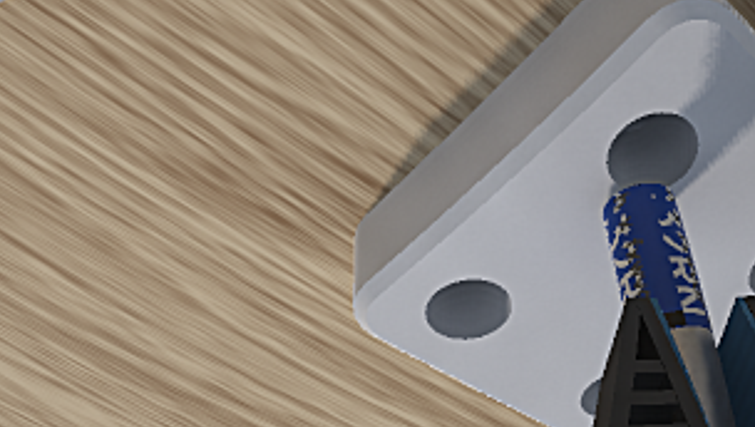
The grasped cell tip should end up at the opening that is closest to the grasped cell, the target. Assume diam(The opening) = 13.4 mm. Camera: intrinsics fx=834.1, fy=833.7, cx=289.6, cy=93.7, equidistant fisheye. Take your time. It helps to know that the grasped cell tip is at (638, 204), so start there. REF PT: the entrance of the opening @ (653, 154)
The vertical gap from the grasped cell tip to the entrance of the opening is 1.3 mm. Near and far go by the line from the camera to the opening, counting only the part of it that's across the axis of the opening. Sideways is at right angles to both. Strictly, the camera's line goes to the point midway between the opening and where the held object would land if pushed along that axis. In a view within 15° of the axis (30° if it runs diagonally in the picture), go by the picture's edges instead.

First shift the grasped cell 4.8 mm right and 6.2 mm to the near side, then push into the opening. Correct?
Not yet. Swing the grasped cell's back end 6° right and 12° to the near side, pivoting on its tip. Then make that move, and push it straight in.
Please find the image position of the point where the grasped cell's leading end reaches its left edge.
(604, 217)
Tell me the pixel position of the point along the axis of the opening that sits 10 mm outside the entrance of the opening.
(674, 200)
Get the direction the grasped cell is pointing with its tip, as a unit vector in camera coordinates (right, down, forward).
[0.04, -0.71, 0.71]
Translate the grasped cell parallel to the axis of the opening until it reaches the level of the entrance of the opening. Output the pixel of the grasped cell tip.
(635, 199)
